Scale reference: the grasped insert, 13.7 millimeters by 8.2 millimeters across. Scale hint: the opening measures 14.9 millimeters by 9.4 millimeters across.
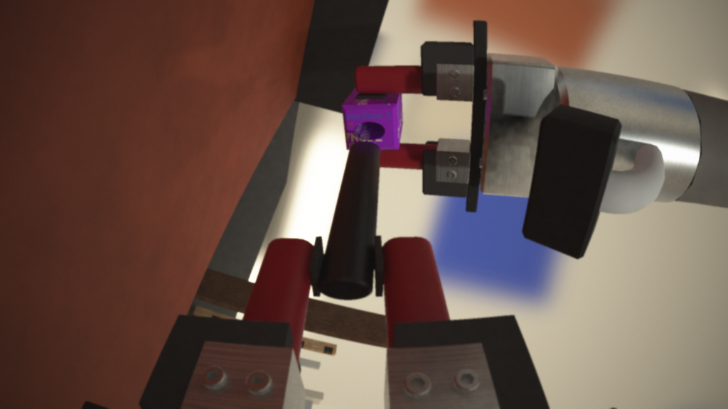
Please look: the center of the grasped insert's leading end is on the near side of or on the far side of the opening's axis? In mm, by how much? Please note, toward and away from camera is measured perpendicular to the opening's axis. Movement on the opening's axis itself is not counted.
2 mm to the far side
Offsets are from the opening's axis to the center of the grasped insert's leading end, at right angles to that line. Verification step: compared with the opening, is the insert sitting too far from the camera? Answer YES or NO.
YES
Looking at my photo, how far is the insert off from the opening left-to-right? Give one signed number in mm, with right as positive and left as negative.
+1 mm
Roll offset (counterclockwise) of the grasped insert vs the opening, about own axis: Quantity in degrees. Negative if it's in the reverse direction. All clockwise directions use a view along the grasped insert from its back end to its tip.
-4
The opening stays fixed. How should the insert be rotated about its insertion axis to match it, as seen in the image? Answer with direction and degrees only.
counterclockwise 4 degrees
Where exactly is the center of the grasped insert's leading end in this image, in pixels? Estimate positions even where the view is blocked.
(365, 149)
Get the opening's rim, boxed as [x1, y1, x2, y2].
[353, 121, 385, 140]
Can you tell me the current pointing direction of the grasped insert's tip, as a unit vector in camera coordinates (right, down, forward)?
[0.06, -0.55, 0.83]
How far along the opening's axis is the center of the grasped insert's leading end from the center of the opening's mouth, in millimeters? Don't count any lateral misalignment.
16 mm
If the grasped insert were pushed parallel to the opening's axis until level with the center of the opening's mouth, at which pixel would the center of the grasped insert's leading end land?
(369, 136)
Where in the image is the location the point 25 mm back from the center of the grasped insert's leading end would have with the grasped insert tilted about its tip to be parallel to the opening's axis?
(355, 175)
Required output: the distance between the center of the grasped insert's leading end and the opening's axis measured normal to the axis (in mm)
3
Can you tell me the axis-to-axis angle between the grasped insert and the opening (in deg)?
5
